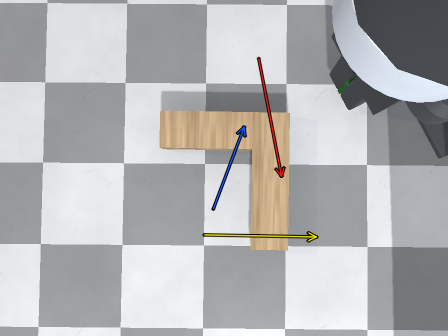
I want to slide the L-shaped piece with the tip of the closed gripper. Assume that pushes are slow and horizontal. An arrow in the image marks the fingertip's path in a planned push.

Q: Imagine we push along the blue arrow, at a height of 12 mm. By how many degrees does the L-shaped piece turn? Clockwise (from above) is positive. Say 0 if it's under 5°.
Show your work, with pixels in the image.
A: The push goes from [213, 209] to [244, 127].
In the image, it goes mostly up.
The center of mass is at [244, 160].
The push's line passes left of the center of mass.
Pushing up, left of the center of mass, turns it clockwise.
Answer: 15
